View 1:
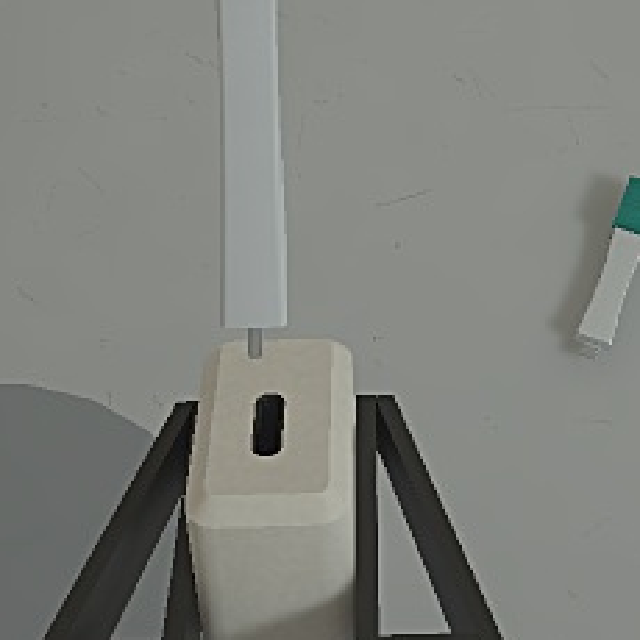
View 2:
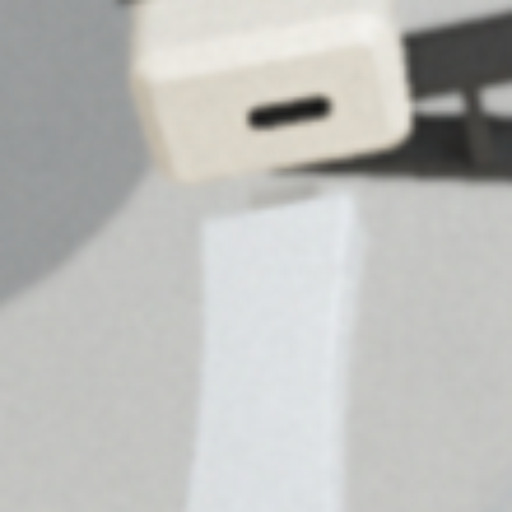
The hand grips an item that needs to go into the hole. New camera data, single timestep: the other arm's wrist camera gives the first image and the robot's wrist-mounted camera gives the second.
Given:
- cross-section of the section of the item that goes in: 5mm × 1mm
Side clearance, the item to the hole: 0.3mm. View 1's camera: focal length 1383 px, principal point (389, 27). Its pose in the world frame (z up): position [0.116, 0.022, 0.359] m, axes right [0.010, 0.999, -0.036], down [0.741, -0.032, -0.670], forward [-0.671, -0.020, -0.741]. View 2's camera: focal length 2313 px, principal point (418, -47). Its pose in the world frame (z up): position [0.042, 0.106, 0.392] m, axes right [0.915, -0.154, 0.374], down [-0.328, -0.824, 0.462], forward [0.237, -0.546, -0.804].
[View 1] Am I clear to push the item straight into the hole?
No. Tilt the item's tail end 3 deg left and 3 deg toward the camera, pivoting on its tip. Twist it 3 deg clockwise, as seen from its tail end. Move the item 0.7 mm toward the camera. Then slide it straight in.
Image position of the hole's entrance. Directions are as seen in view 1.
(268, 424)
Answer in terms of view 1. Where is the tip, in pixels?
(255, 336)
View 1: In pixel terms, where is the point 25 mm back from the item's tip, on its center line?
(248, 27)
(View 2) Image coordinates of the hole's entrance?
(289, 112)
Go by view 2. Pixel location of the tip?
(285, 190)
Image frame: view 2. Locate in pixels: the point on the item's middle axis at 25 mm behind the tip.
(269, 443)
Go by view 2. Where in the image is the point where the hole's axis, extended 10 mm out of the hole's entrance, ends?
(294, 201)
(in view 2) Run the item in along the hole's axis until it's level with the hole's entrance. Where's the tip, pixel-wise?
(282, 118)
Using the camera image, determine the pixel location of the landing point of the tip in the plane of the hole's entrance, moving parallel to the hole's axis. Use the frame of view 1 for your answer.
(263, 418)
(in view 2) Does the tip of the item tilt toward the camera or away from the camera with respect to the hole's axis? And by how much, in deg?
Away, 2 deg
